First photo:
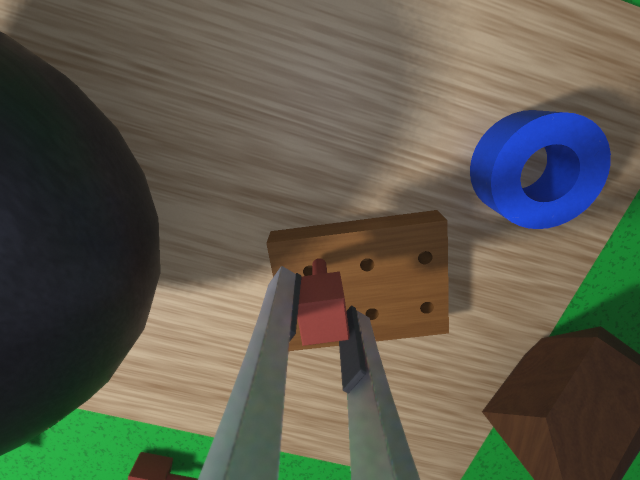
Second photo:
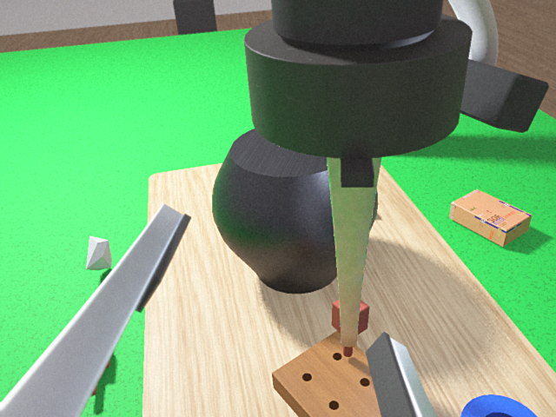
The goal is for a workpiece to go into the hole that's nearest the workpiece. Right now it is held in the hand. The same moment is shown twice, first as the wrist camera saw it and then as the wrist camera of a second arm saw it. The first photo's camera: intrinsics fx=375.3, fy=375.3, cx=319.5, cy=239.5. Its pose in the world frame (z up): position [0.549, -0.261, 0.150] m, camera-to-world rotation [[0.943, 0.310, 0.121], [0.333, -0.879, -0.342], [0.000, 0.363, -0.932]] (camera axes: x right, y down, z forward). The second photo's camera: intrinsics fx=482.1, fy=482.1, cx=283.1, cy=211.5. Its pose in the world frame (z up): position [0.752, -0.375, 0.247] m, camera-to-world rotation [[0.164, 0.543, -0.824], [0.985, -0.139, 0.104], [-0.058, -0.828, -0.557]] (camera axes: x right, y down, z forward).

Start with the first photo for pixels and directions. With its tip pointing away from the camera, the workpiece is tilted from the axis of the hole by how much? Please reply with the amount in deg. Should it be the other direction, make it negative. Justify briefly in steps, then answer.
Tip at [319, 264]
30 mm back along its center line: [321, 303]
If it were straight, that would be at [319, 304]
The difference has a component of 1.0 px nearer to the camera
At about 2.74 px/mm, that's 1.0 / 2.74 = 0.4 mm
Its tail end leans asin(0.4 / 30) = 1° that way, so its tip points further from the camera
So: 1

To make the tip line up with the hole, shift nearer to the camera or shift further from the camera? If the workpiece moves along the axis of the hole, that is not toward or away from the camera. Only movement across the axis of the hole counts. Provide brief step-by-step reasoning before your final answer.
The first photo: tip at [319, 264], hole at [310, 271]
The second photo: tip at [347, 354], hole at [337, 356]
Let g be the gap along the axis, d the offset away from the first photo's camera, and s the offset to the right in the first photo
s ≈ 3.6 mm
In the first photo it looks -3.2 mm out along the axis: 0.44 g + 0.9 d - 0.02 s = -3.2
In the second photo it looks 1.6 mm out along the axis: 0.63 g - 0.42 d - 0.65 s = 1.6
Solving: g = 3.0 mm, d = -4.9 mm
So: further
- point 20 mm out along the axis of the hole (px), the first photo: [308, 296]
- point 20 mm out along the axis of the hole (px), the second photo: [337, 333]
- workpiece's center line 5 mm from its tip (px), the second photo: [348, 348]
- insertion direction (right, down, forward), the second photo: [0.06, 0.83, 0.56]
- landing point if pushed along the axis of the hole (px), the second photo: [347, 357]
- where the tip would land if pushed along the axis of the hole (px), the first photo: [319, 261]
